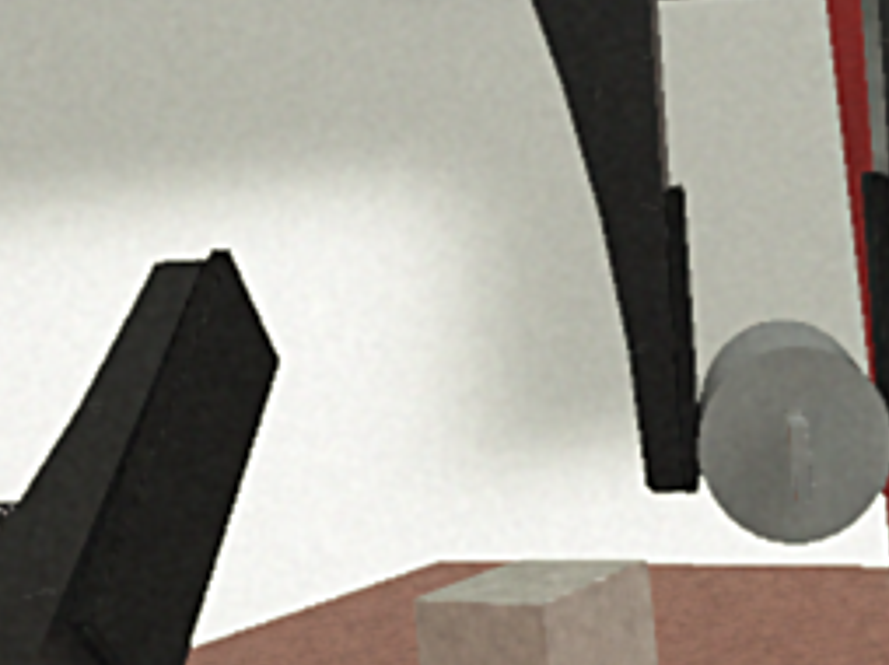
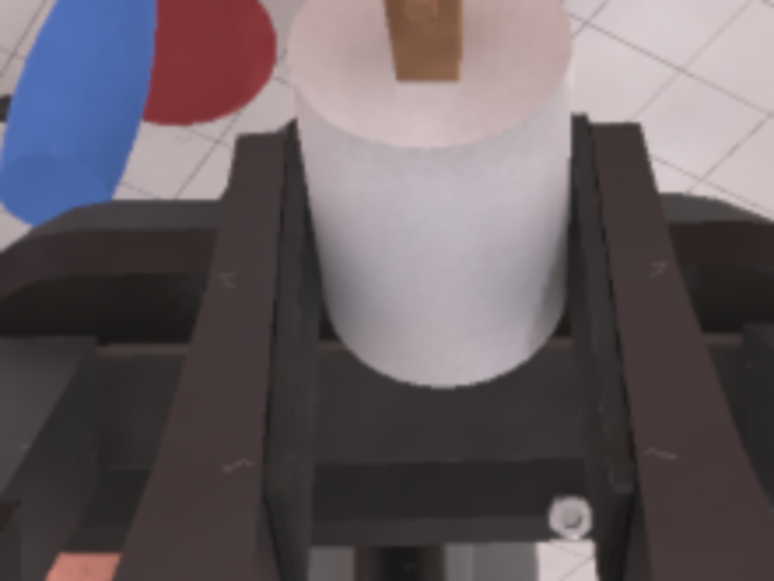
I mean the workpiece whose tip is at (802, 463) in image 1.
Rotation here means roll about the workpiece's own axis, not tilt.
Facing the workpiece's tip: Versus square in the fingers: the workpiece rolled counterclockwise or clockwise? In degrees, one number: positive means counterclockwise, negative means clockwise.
2
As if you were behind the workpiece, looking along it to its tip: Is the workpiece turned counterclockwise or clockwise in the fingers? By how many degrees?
clockwise, 2°
